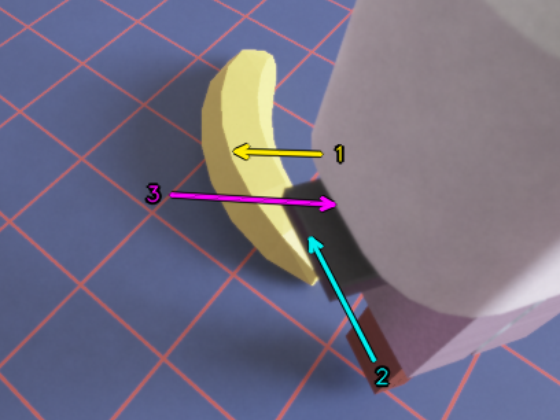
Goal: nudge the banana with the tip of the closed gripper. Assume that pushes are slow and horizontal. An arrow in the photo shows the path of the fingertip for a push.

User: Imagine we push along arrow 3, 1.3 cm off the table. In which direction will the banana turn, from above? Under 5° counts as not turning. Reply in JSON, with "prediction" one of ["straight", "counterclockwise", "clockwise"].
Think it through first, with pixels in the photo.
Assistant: The push goes from (172, 194) to (332, 204).
In the photo, it goes mostly right.
The center of mass is at (249, 144).
The push's line passes below the center of mass.
Pushing right, below the center of mass, turns it counterclockwise.
Answer: {"prediction": "counterclockwise"}
